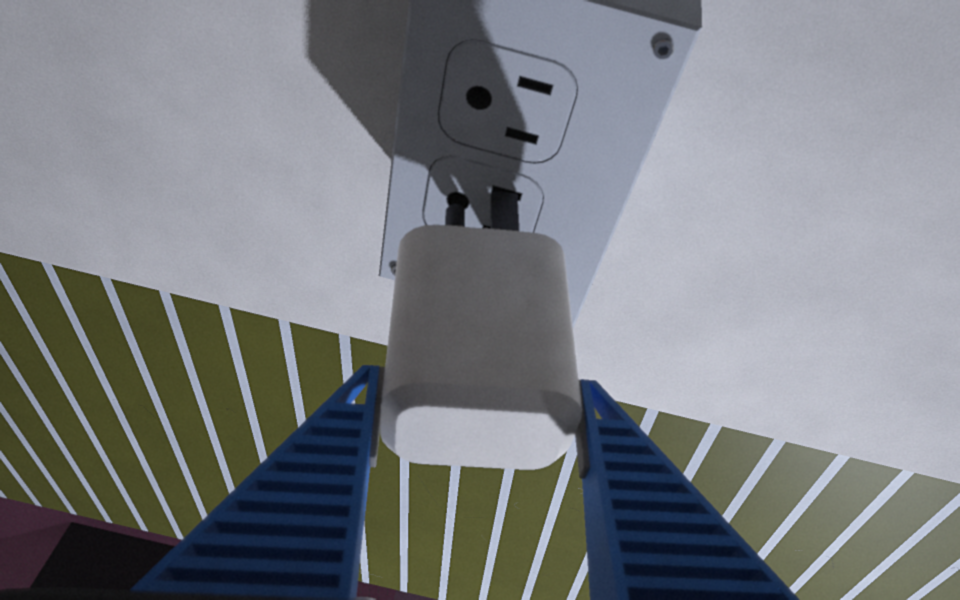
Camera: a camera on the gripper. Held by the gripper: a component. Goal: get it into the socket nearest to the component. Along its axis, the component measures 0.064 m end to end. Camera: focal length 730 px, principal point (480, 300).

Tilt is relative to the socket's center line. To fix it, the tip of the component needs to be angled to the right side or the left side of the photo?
It needs to be angled to the right side.
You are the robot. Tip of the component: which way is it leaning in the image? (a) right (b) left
b
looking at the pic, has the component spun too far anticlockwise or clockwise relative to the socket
anticlockwise
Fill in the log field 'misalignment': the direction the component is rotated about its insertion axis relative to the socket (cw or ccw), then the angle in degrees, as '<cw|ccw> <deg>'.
ccw 4
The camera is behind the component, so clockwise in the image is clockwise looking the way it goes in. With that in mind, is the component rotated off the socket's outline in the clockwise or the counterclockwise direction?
It's rotated off in the counterclockwise direction.
